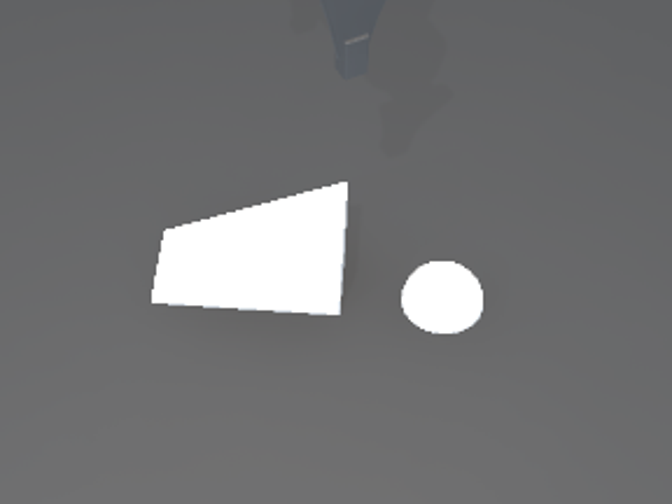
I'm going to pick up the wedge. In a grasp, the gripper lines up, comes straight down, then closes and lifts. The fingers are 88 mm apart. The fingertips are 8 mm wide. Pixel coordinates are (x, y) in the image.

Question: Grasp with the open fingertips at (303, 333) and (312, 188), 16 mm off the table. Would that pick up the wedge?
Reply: Yes.
